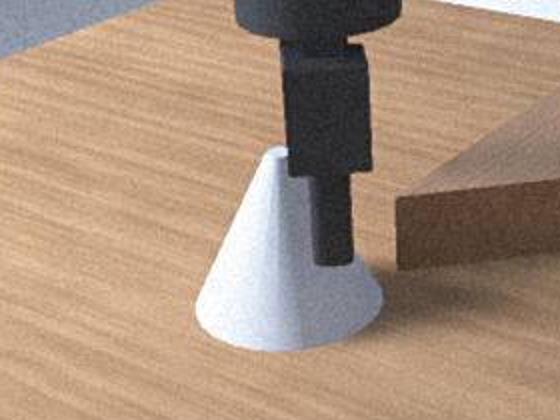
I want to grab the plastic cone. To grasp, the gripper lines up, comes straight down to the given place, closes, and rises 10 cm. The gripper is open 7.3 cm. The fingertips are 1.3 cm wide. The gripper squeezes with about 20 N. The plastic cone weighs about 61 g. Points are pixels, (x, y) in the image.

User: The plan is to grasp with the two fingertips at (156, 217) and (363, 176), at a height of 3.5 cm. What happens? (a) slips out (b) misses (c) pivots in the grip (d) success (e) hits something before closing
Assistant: a
